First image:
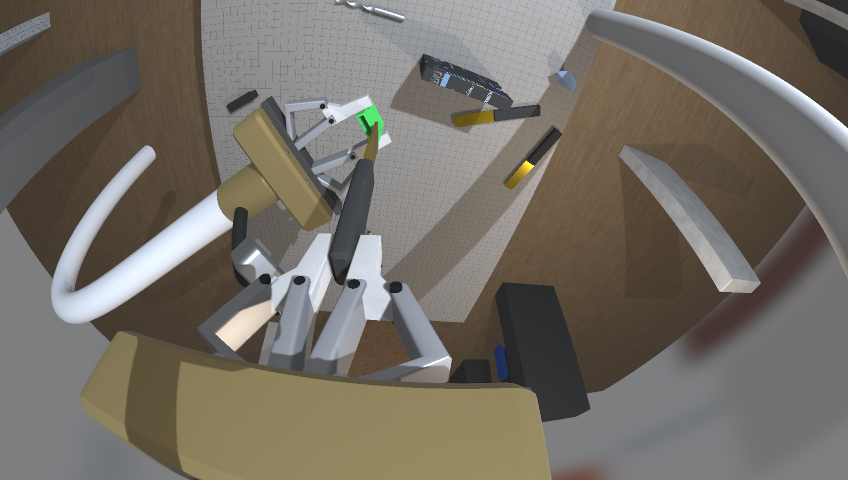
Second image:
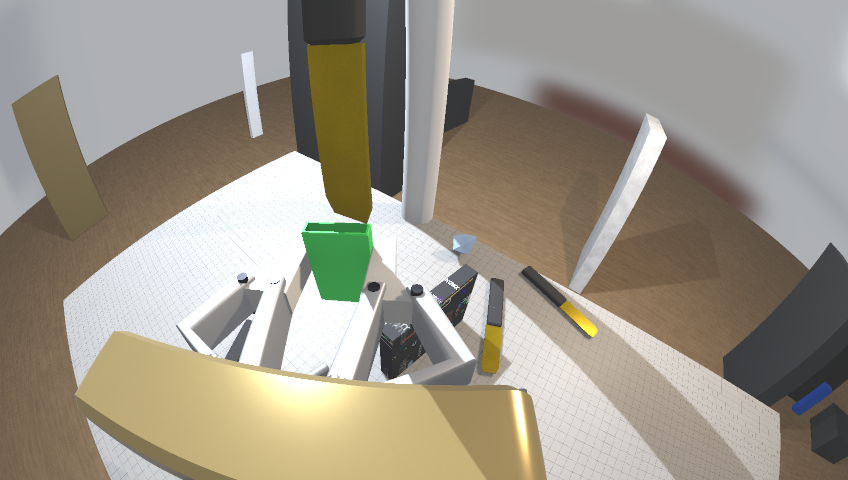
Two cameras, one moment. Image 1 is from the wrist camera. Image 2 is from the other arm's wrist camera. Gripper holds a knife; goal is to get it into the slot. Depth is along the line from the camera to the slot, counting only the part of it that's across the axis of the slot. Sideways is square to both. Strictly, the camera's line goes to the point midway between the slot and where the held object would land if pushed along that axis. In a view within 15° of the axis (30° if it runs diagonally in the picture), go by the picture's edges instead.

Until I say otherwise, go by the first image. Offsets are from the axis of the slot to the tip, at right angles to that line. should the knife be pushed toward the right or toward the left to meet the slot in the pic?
toward the left
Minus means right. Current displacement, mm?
-8.2 mm
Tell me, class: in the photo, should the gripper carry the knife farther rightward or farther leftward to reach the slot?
It should carry it farther leftward.
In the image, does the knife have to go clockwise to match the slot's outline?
No.
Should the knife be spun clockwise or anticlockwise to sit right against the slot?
anticlockwise
